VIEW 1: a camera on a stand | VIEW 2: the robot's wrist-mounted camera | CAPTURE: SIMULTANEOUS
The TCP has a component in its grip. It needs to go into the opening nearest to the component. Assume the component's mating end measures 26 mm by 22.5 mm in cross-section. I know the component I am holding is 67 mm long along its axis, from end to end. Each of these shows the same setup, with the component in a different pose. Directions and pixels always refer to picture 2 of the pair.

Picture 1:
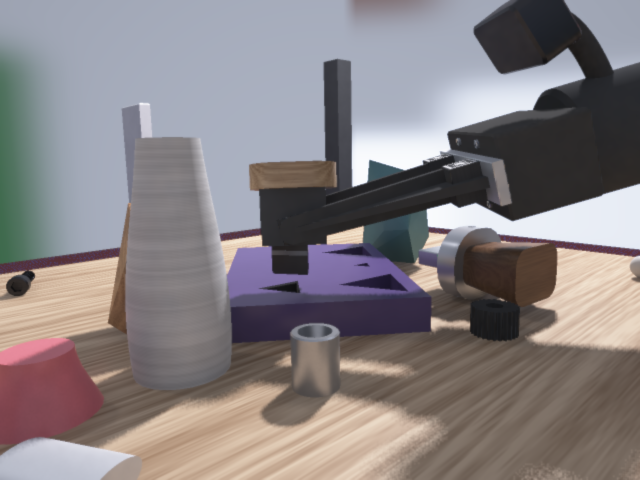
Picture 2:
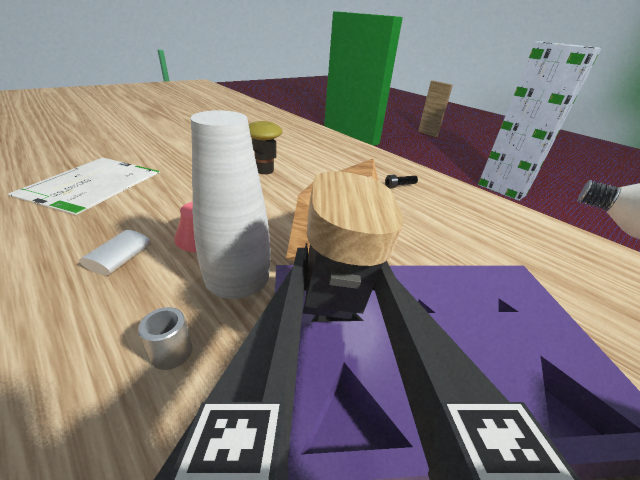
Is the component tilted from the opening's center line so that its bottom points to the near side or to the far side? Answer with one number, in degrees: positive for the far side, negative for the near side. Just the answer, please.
-1
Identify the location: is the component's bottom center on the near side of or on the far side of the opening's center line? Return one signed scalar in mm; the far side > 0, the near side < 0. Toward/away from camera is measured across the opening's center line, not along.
-8.5
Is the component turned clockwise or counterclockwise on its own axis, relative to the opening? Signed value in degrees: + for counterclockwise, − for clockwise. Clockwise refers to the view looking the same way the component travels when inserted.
-5
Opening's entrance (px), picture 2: [335, 309]
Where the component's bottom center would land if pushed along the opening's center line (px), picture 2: [324, 319]

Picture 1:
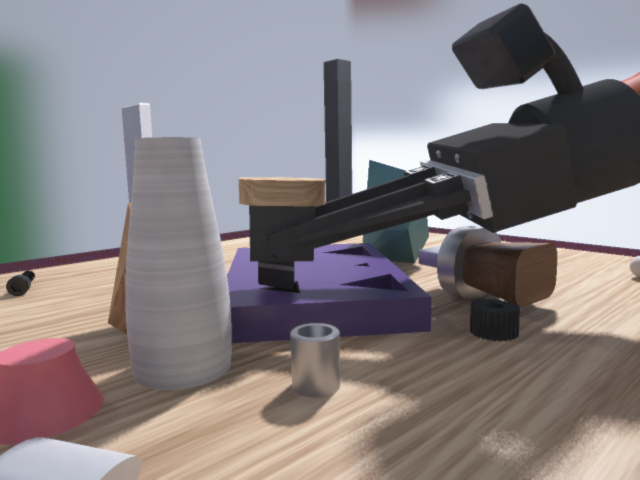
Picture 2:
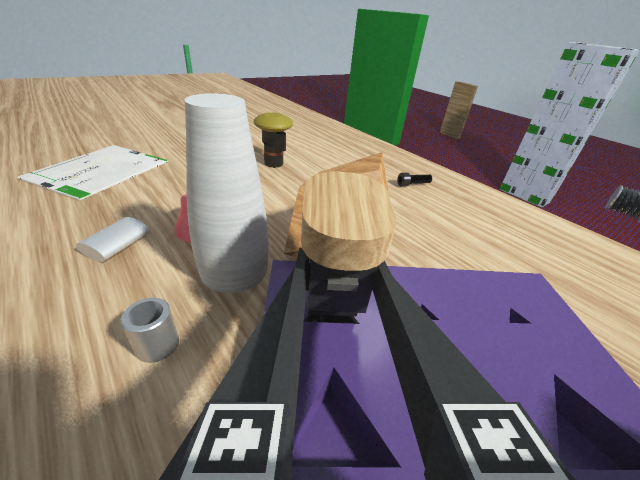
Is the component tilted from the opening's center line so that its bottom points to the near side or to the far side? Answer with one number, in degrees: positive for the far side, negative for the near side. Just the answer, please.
2
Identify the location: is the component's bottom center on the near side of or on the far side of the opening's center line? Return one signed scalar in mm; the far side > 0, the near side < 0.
2.2
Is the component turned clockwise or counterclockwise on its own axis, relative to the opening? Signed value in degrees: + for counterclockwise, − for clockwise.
-1
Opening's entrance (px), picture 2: [330, 310]
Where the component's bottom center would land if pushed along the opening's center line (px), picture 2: [331, 307]

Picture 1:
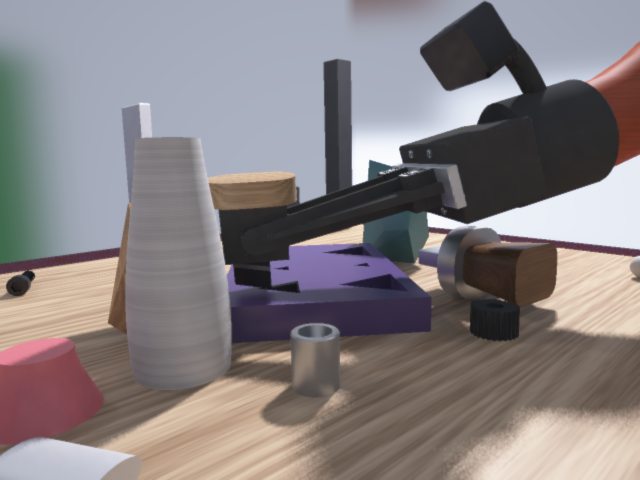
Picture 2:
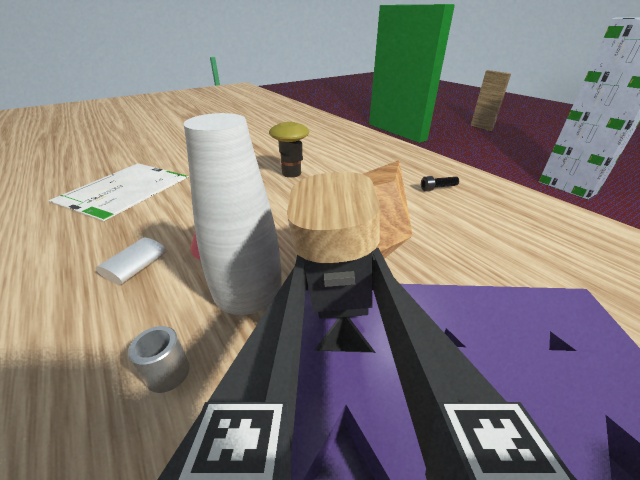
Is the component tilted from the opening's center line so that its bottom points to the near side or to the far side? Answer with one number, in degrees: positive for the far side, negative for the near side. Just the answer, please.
-1
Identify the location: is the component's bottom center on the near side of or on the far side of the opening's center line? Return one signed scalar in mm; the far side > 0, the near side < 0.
16.2
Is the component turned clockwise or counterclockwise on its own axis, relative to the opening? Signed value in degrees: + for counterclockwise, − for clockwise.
2
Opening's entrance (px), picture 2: [344, 336]
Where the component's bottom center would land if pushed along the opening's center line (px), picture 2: [342, 312]

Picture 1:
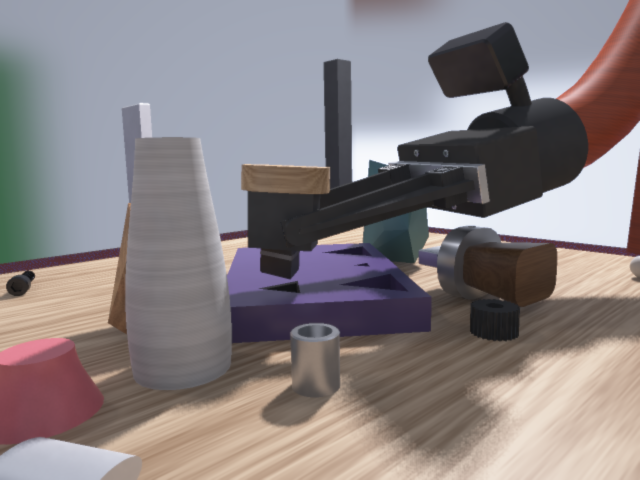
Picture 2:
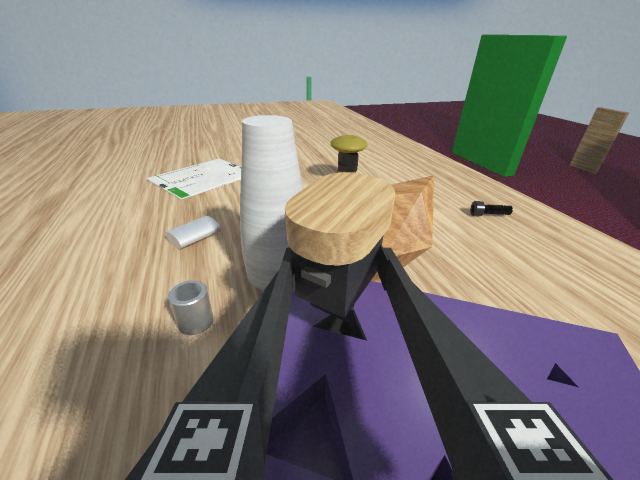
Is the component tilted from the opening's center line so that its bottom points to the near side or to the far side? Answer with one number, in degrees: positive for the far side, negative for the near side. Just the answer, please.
3
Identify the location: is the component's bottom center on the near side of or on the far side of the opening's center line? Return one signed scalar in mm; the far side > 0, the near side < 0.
1.8
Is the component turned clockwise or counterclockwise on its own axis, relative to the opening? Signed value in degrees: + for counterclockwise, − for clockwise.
-14
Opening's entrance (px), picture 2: [343, 321]
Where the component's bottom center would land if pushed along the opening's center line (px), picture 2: [336, 318]

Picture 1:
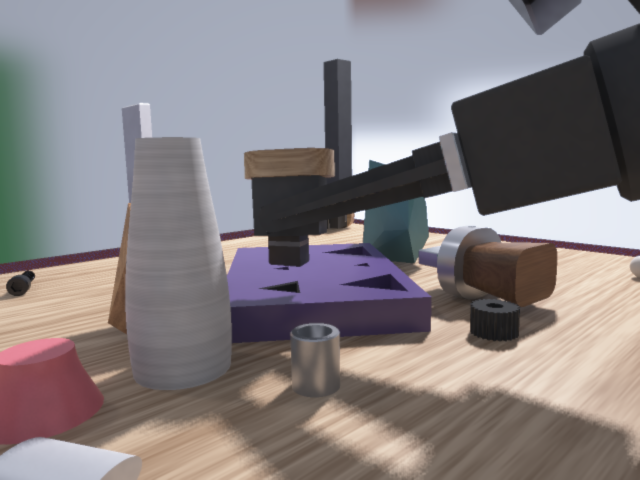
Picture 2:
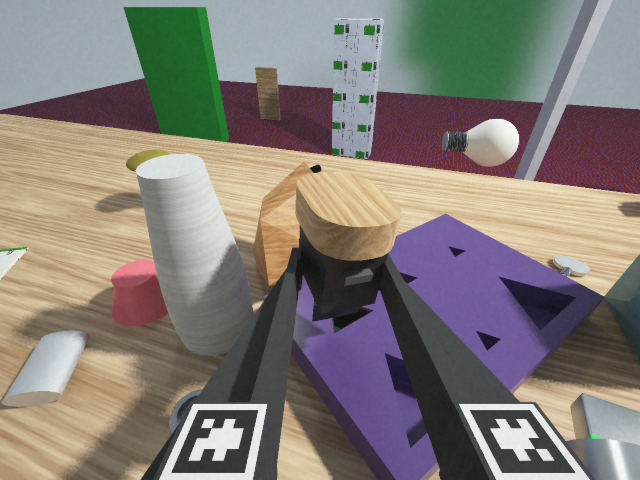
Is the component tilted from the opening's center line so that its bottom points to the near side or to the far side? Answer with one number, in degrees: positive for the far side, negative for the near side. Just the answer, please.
-4
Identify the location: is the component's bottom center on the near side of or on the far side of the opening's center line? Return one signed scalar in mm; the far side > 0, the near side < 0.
-13.2
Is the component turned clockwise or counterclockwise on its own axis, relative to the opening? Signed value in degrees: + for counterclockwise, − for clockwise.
-16
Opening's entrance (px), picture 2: [345, 312]
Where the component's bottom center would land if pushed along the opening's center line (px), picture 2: [330, 328]

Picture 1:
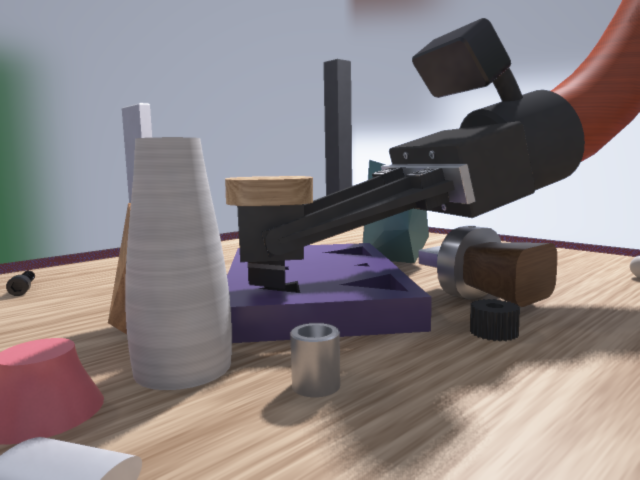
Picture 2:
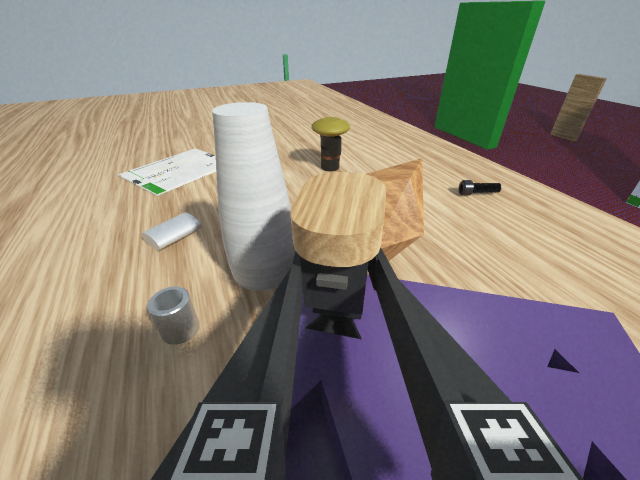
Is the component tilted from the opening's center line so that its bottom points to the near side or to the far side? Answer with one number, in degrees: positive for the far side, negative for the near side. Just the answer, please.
0
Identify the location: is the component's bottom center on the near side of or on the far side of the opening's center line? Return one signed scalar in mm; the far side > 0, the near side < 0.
8.0
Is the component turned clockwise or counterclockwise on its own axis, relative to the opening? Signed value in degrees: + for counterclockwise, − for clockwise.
2
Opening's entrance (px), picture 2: [336, 320]
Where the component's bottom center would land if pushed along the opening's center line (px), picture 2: [338, 309]
